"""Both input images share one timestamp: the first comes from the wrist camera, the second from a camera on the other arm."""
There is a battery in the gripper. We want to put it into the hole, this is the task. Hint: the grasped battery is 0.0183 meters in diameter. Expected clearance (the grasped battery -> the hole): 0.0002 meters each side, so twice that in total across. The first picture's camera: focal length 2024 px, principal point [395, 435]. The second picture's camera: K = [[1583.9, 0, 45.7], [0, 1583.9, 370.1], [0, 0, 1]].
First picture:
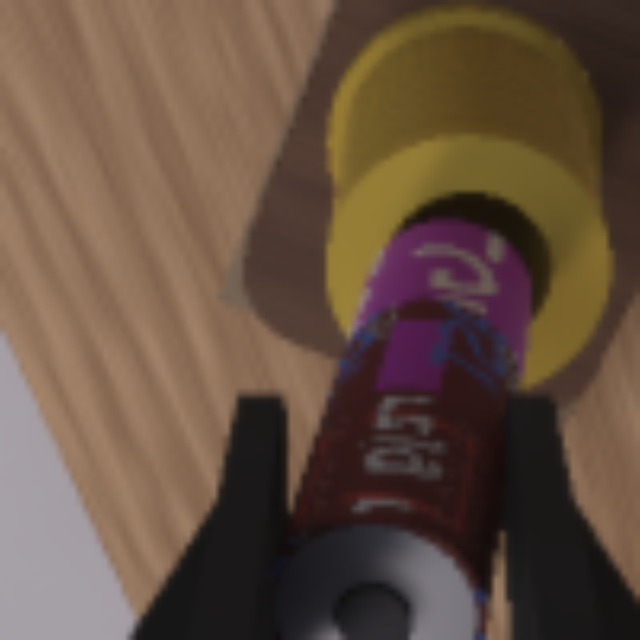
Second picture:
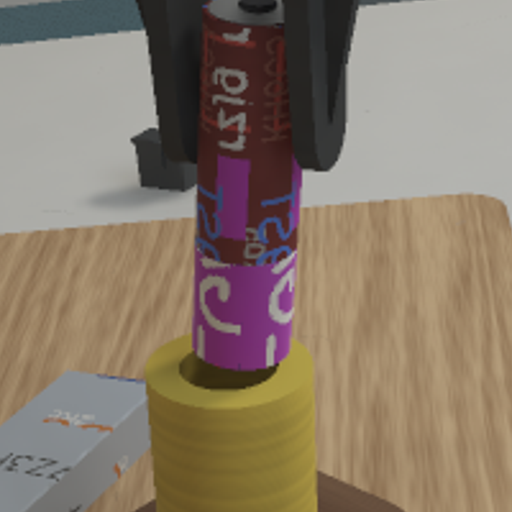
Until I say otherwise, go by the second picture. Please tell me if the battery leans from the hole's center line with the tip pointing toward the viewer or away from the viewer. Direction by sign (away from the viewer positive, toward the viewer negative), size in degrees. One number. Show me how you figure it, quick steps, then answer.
Tip at [240, 346]
50 mm back along its center line: [253, 93]
If it were straight, that would be at [228, 90]
The difference has a component of 3.6 px toward the viewer
At about 1.97 px/mm, that's 3.6 / 1.97 = 1.8 mm
Its tail end leans asin(1.8 / 50) = 2° that way, so its tip points away from the viewer
Answer: 2
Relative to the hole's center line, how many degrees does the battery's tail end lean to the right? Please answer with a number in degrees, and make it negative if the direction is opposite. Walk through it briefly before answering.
Tip at [240, 346]
50 mm back along its center line: [253, 93]
If it were straight, that would be at [228, 90]
The difference has a component of 25.2 px to the right
At about 5.9 px/mm, that's 25.2 / 5.9 = 4.3 mm
Its tail end leans asin(4.3 / 50) = 5° that way, so its tip points to the left
Answer: 5
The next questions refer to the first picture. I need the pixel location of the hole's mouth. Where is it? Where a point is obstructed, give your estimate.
[468, 271]
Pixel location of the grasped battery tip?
[449, 297]
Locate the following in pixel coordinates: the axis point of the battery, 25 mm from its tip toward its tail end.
[425, 397]
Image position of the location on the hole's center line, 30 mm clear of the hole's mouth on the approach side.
[470, 390]
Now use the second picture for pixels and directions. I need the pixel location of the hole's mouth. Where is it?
[228, 365]
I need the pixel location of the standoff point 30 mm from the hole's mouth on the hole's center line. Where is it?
[220, 219]
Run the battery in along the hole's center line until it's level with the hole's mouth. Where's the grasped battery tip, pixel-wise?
[241, 363]
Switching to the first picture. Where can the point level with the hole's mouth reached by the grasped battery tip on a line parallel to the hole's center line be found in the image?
[449, 284]
